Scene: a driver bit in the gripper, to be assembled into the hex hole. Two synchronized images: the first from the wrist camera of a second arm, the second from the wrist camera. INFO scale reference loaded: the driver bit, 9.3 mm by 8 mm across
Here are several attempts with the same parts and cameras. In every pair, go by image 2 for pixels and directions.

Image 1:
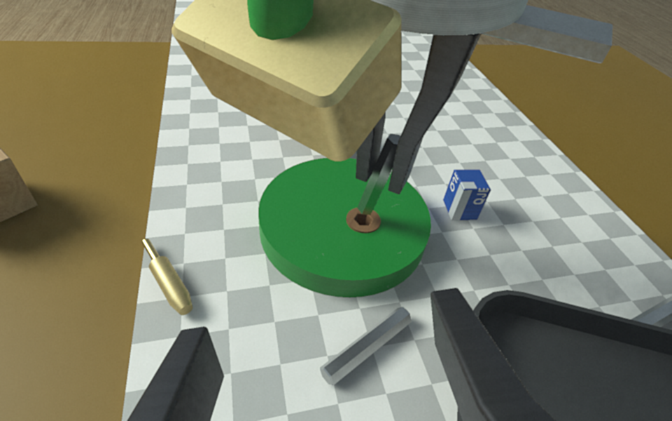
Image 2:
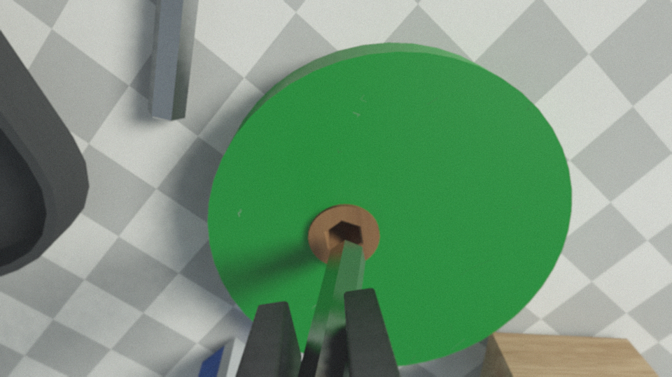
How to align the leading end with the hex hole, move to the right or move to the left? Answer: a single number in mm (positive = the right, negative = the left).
-0.7

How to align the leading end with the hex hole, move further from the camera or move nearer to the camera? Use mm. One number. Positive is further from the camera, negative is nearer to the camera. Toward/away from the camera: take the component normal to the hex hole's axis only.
-1.2

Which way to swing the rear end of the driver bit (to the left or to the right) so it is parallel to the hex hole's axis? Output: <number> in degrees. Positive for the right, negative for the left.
10

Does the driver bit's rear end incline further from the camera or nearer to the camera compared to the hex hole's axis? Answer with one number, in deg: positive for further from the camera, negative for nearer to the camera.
0

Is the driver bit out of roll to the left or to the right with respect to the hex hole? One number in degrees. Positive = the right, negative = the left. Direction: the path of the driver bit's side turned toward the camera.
-1

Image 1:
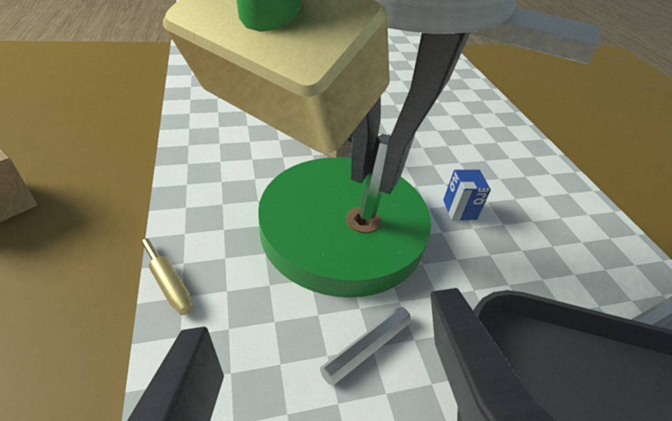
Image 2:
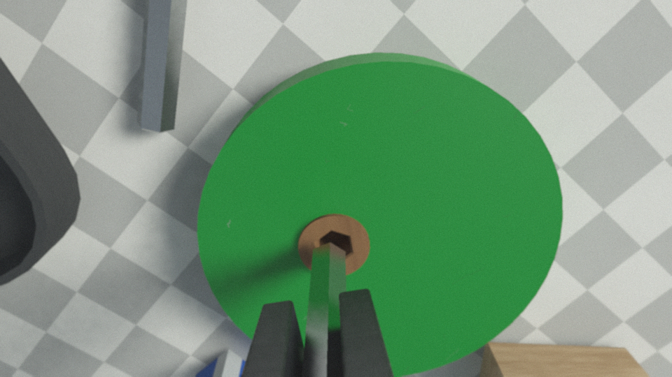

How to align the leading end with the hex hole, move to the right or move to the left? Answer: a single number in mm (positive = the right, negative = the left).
1.5

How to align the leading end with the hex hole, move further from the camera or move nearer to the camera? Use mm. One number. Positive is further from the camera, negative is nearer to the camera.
0.0

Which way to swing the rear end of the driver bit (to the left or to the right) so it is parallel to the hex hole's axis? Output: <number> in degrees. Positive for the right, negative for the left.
2

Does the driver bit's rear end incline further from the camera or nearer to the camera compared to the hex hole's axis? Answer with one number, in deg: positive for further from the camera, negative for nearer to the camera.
1

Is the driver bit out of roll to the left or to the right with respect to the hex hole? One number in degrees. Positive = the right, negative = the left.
15

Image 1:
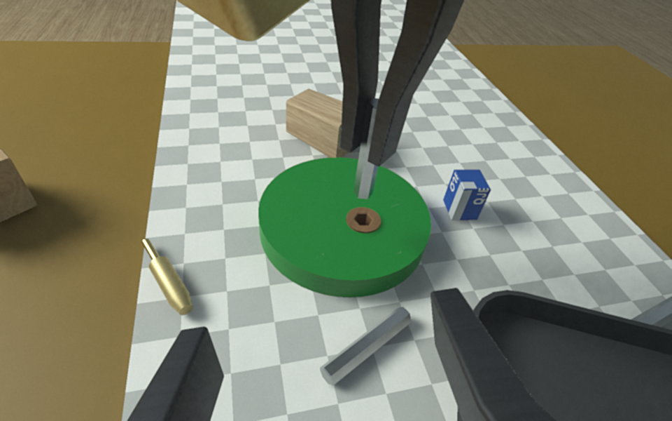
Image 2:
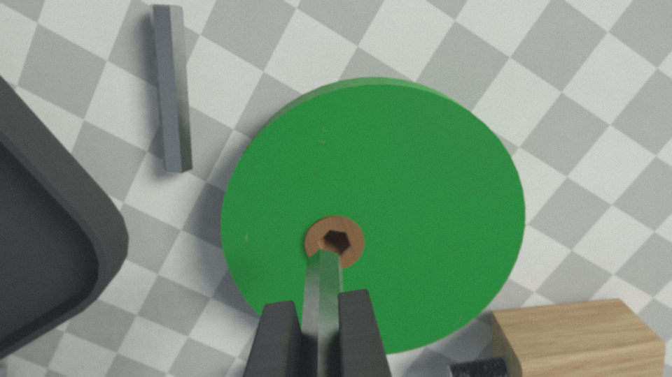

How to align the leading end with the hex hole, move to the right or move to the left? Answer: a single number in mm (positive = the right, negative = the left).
3.0

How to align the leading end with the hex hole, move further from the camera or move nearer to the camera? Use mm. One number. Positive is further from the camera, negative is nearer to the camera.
8.7

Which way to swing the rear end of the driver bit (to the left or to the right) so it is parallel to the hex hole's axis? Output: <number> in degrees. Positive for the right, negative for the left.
0

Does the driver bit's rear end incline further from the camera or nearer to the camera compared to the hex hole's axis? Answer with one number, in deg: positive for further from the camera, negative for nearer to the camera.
0

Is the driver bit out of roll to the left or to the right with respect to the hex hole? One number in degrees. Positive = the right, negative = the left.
7
